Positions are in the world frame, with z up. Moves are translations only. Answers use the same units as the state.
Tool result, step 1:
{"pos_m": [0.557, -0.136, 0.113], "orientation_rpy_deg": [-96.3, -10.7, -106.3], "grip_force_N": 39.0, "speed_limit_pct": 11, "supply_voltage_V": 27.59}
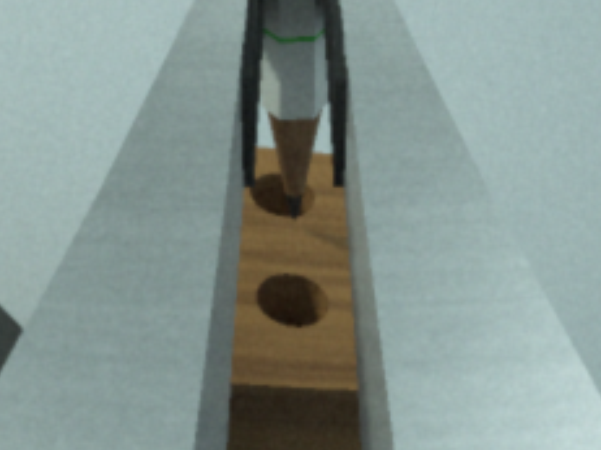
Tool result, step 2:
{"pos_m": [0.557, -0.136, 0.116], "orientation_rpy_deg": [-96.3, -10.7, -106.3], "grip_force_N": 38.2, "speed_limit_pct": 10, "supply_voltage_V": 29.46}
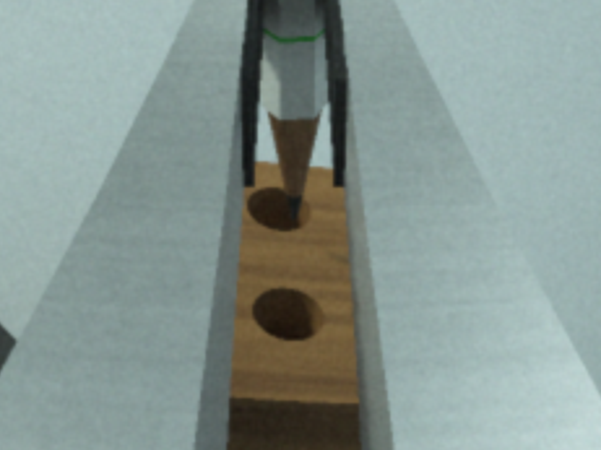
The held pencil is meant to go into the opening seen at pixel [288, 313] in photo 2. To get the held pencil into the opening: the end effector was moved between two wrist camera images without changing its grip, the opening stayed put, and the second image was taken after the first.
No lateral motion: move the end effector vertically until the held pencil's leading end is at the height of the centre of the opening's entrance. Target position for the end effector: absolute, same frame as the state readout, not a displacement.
[0.557, -0.136, 0.111]

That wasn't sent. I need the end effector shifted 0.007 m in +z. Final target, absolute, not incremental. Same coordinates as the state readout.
[0.557, -0.136, 0.123]

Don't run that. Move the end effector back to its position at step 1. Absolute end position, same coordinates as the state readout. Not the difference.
[0.557, -0.136, 0.113]
